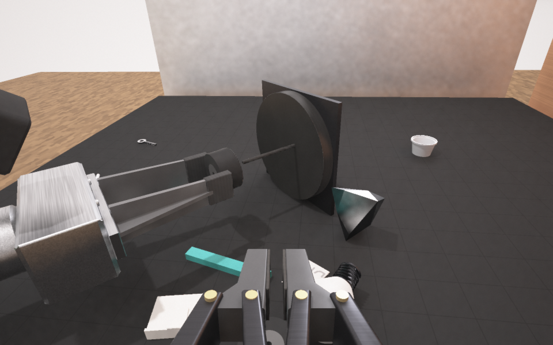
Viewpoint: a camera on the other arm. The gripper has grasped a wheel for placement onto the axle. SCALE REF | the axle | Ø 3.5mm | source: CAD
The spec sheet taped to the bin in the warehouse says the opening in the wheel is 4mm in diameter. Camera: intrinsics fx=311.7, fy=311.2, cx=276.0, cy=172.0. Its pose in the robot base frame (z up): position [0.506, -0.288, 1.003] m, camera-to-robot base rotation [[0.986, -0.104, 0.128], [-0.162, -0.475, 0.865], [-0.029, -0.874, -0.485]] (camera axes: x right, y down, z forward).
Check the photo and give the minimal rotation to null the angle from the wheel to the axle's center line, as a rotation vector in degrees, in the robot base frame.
[-1, 2, 0]
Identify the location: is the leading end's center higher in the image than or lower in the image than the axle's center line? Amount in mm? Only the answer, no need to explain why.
Lower, 1.0 mm
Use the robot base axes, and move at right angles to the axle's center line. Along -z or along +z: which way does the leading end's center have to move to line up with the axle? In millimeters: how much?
+z, 1.3 mm
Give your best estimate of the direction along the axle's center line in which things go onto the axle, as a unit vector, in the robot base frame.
[0.90, 0.44, 0.00]
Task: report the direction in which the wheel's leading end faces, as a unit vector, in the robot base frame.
[0.89, 0.45, 0.04]
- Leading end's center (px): (233, 166)
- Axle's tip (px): (242, 162)
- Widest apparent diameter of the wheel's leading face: 41 px
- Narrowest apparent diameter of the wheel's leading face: 15 px
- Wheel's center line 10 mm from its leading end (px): (222, 170)
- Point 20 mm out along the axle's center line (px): (222, 169)
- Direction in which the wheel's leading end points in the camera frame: [0.81, -0.34, 0.48]
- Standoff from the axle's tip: 9.8 mm
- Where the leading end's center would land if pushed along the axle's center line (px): (242, 163)
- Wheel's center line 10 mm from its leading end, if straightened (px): (222, 170)
